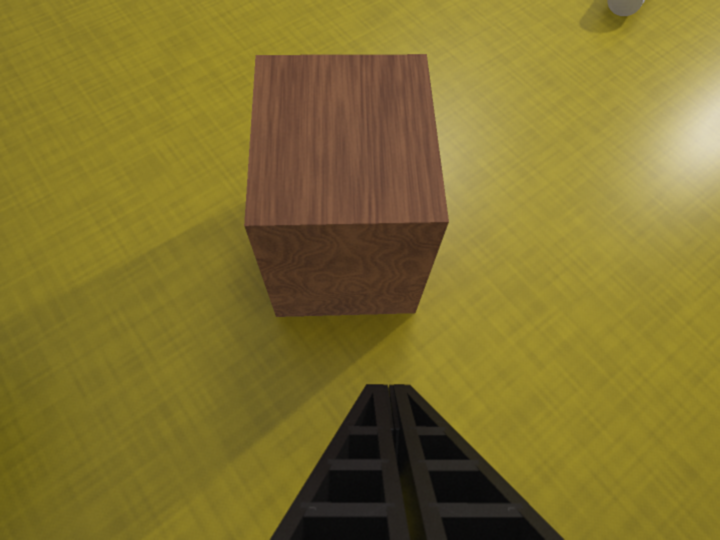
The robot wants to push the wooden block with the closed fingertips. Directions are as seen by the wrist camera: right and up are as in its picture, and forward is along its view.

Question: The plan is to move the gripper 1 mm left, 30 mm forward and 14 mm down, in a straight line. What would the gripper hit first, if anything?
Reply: Nothing

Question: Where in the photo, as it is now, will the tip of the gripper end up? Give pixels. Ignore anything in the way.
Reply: (378, 430)
